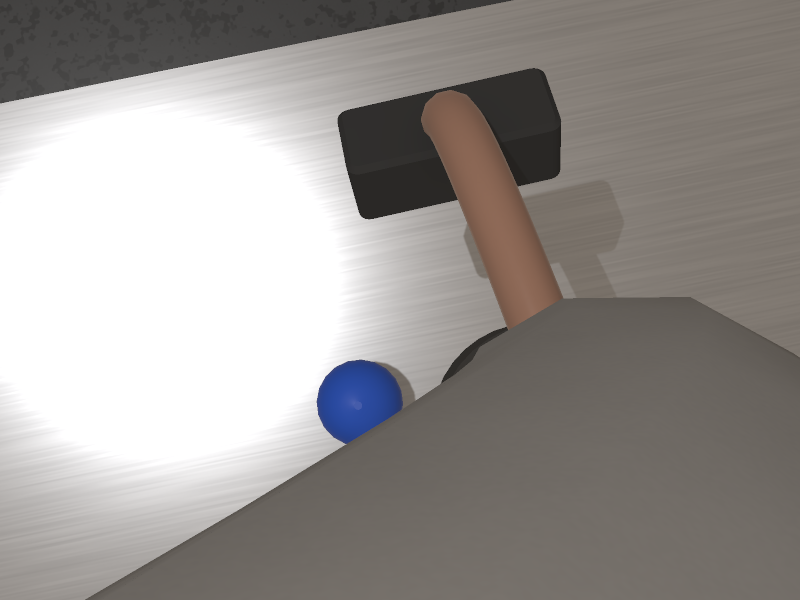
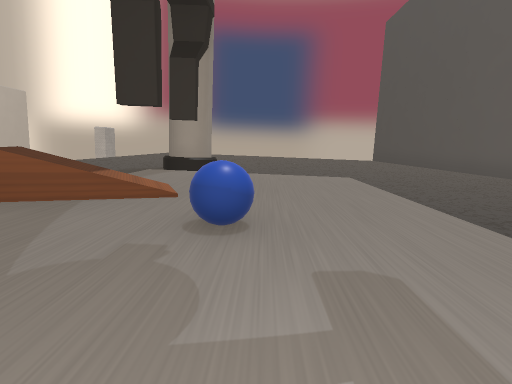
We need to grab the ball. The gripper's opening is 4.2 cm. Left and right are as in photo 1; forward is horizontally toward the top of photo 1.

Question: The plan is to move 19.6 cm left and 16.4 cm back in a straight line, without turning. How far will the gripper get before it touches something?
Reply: All the way
